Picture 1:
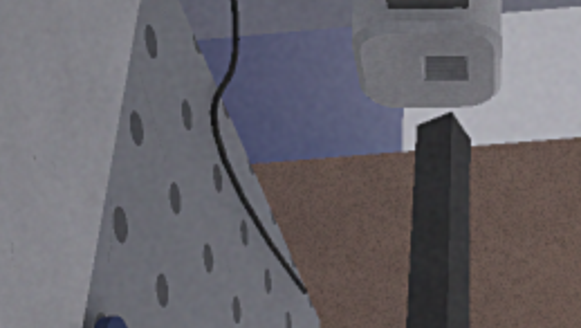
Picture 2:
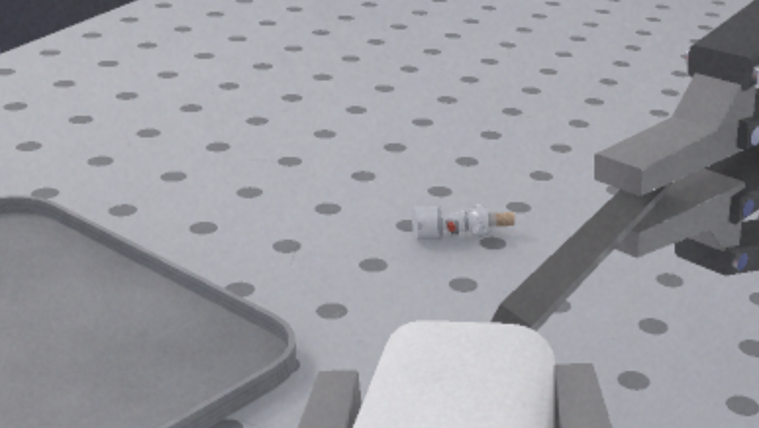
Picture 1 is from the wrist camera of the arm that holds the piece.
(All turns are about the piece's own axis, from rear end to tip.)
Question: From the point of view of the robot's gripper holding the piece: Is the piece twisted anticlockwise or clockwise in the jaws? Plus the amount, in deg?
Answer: Anticlockwise, 26°
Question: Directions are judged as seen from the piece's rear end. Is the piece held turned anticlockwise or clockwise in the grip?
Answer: Anticlockwise
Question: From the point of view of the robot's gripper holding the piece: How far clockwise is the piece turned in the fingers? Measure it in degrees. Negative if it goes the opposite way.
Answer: -26
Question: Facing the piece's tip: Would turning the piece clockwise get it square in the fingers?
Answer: No
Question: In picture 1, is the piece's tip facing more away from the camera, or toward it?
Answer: Away
